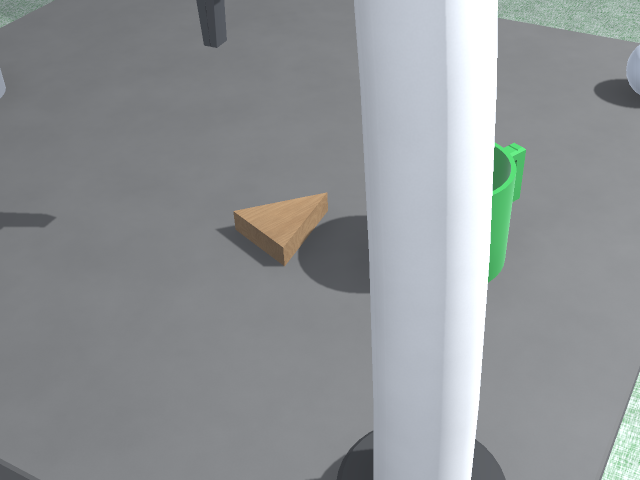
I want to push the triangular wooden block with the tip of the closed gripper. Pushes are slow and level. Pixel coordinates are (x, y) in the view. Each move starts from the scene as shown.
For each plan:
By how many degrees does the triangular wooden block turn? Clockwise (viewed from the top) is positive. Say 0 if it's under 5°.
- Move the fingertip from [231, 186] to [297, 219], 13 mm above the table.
24
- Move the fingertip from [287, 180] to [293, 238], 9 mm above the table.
53
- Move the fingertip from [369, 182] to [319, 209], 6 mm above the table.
0
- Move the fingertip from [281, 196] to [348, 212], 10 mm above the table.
25
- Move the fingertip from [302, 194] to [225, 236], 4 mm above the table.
-20
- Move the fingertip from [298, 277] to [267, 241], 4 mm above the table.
38
